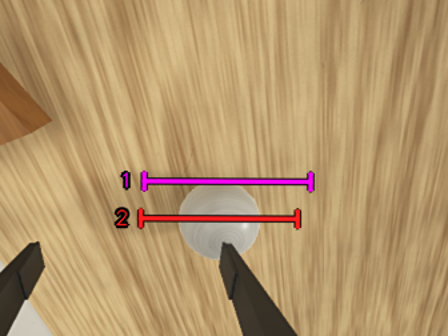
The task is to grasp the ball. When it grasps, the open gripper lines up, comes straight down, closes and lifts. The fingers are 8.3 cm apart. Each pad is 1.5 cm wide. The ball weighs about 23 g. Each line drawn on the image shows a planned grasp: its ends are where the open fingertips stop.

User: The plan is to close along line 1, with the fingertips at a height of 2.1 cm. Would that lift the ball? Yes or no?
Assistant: No
